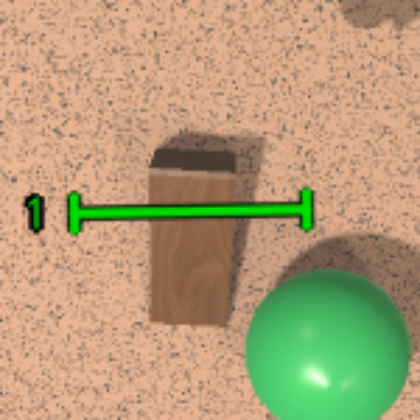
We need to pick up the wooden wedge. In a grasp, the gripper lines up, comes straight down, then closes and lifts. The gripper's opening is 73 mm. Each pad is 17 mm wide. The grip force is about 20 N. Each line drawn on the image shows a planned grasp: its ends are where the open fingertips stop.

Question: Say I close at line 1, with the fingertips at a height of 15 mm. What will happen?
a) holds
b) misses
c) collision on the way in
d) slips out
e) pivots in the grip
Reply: a
